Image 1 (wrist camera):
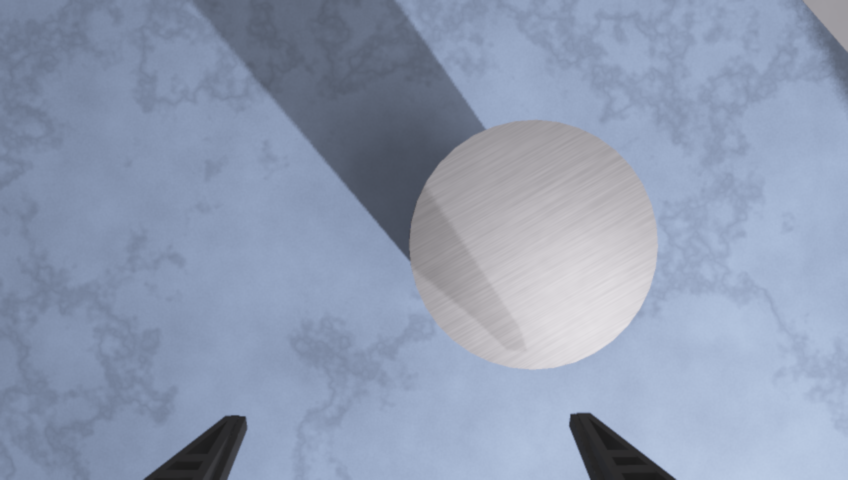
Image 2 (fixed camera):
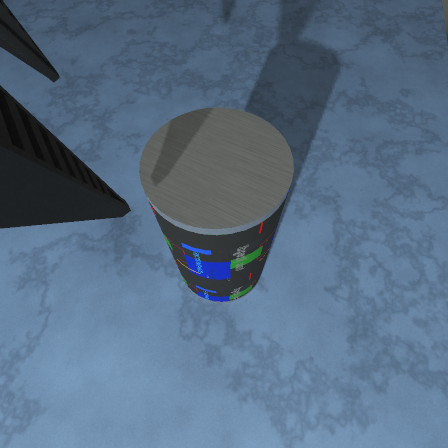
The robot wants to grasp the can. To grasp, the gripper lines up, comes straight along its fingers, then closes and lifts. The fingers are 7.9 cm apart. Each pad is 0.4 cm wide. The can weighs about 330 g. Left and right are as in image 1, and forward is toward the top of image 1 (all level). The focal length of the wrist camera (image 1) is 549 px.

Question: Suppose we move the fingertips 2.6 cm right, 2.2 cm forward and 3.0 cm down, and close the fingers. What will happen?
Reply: It slips out as the fingers close.
